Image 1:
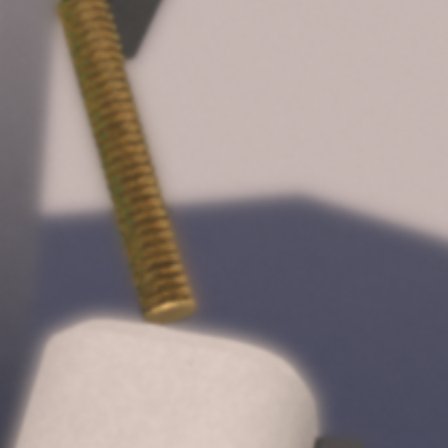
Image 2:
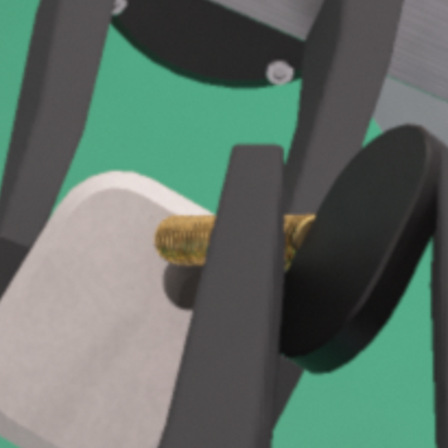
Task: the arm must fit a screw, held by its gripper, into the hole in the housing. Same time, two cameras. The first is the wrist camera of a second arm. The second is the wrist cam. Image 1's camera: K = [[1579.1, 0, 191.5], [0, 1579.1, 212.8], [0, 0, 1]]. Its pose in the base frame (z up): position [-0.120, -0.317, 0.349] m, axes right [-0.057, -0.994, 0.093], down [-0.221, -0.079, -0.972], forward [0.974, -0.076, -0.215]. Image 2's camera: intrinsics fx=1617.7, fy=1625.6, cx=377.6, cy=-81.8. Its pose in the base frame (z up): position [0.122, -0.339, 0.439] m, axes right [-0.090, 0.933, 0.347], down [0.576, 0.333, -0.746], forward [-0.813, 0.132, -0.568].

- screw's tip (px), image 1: (170, 316)
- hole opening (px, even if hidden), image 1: (129, 342)
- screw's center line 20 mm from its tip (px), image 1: (110, 107)
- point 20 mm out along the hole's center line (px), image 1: (183, 141)
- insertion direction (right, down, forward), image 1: [-0.23, 0.87, -0.43]
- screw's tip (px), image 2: (174, 239)
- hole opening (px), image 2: (192, 280)
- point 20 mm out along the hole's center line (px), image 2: (176, 260)
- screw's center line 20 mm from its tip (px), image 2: (261, 241)
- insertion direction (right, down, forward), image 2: [-0.04, 0.30, 0.95]
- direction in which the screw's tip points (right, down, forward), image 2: [-0.51, 0.16, 0.85]
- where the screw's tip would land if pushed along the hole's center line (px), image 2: (176, 241)
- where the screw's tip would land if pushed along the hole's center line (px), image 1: (165, 337)
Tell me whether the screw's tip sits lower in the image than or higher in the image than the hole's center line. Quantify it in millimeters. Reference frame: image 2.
4 mm higher
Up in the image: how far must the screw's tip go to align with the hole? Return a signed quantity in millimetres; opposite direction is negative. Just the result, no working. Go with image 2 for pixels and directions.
-4
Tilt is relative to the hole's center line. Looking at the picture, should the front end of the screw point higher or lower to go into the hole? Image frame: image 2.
lower
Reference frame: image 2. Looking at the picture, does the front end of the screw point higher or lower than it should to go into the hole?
higher
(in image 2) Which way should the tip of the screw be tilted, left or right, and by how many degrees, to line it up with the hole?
Right, 29 degrees
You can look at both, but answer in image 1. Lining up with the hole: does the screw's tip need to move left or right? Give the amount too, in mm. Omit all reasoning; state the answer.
3 mm left
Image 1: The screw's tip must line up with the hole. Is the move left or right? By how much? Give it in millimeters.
3 mm left
